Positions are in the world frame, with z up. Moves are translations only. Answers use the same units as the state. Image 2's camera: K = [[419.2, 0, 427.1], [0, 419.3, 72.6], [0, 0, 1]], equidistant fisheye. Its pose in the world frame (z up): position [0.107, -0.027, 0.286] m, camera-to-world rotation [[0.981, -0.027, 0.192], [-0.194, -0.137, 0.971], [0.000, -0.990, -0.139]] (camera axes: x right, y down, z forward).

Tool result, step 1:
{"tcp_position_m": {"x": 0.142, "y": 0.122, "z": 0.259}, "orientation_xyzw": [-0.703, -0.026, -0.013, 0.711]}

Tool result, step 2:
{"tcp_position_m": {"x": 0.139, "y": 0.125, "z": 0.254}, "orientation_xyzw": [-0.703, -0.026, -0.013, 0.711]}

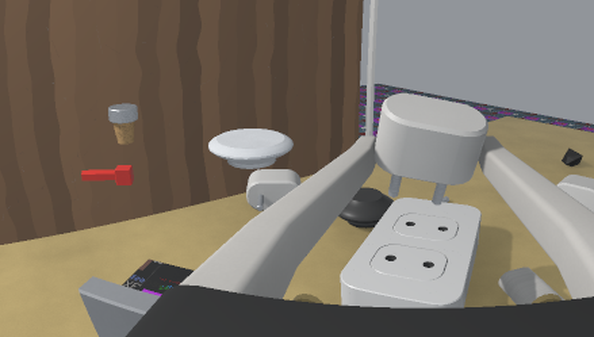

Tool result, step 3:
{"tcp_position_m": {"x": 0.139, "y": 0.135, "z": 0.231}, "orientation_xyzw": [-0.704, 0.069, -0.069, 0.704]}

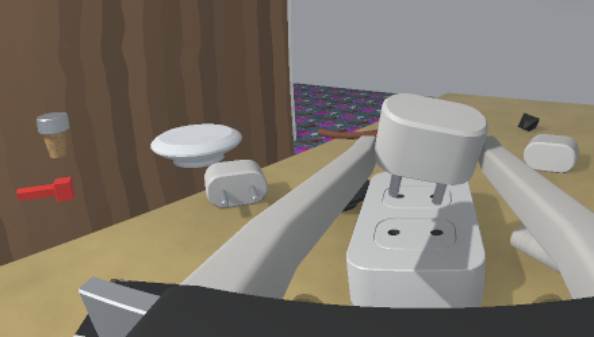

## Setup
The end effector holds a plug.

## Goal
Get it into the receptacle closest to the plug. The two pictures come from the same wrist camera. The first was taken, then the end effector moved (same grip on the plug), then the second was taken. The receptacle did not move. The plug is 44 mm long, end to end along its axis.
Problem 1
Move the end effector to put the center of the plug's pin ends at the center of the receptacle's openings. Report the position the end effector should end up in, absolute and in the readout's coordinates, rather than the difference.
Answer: {"x": 0.139, "y": 0.135, "z": 0.214}
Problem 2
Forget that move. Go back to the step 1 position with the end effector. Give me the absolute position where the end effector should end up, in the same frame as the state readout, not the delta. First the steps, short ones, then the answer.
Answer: Now at {"x": 0.139, "y": 0.135, "z": 0.231}
Move by {"x": 0.003, "y": -0.013, "z": 0.028}
x: 0.139 + 0.003 = 0.142
y: 0.135 - 0.013 = 0.122
z: 0.231 + 0.028 = 0.259
Answer: {"x": 0.142, "y": 0.122, "z": 0.259}
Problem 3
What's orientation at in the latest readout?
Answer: [-0.704, 0.069, -0.069, 0.704]
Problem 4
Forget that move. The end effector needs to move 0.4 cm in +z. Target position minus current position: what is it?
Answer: {"x": 0.000, "y": 0.000, "z": 0.004}
